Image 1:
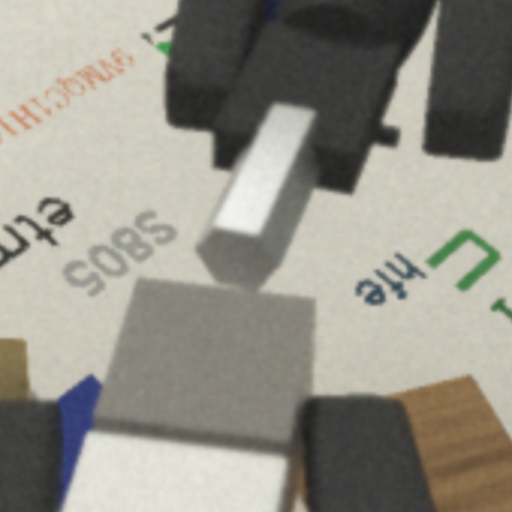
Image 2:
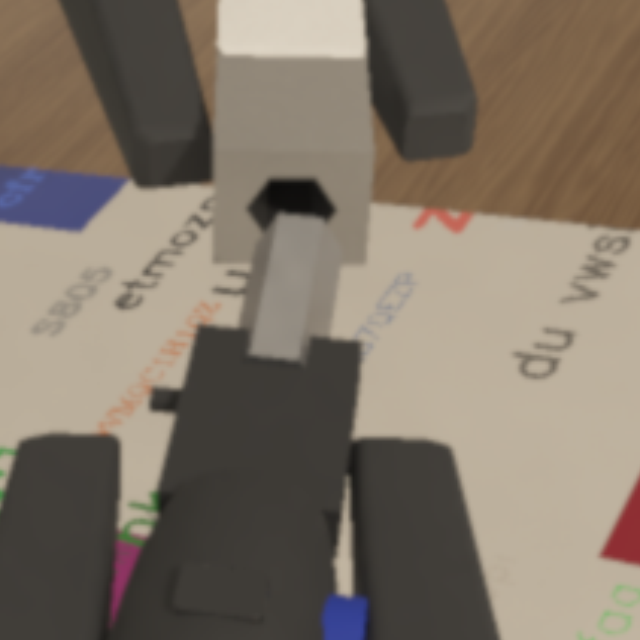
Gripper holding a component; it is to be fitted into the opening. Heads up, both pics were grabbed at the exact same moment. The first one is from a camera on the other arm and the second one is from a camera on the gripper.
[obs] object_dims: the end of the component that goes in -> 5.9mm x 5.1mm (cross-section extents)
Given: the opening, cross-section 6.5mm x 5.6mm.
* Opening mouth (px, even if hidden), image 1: (226, 347)
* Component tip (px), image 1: (236, 259)
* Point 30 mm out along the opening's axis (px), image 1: (292, 75)
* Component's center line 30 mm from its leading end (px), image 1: (350, 16)
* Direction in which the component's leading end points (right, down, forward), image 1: [-0.32, 0.57, -0.76]
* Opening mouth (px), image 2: (291, 209)
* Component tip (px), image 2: (300, 244)
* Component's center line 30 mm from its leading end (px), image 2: (233, 600)
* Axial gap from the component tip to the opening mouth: 6.2 mm
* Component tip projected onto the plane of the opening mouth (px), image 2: (298, 187)
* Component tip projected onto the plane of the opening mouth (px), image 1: (219, 324)

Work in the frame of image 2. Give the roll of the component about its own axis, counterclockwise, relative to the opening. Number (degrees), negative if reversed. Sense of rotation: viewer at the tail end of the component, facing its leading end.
0

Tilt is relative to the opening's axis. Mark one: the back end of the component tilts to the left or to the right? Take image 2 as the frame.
left

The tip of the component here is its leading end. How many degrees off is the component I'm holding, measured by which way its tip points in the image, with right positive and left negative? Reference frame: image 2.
8°

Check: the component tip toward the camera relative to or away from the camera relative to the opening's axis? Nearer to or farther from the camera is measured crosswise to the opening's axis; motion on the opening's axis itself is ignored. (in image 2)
Toward

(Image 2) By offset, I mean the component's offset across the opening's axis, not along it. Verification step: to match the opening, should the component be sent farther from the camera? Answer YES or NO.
YES

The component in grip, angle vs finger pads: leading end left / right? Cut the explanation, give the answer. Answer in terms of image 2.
Right

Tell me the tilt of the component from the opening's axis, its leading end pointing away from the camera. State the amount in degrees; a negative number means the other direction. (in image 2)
+1

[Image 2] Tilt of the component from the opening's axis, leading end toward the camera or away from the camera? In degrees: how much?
Away, 1 degree

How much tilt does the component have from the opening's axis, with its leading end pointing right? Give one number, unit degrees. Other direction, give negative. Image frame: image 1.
-8

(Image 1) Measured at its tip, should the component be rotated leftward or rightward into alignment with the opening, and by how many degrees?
Rightward, 8°
